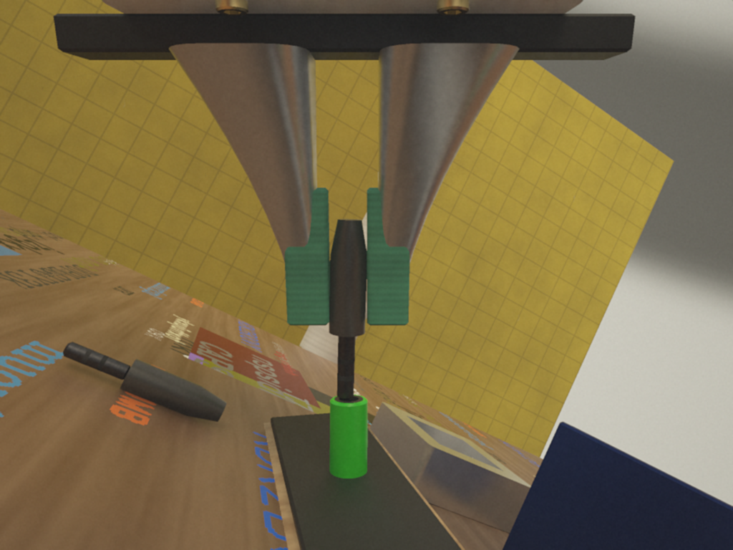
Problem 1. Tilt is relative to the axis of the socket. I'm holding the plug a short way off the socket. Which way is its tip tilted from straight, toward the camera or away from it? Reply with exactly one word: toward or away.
away

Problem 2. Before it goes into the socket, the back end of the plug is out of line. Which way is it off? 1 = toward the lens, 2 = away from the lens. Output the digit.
1

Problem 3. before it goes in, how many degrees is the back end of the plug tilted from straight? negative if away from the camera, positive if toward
+6°

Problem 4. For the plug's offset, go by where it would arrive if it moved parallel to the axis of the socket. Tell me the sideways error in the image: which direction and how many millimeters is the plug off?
Left, 0.7 mm

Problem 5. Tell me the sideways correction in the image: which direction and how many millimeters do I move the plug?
Right, 0.7 mm
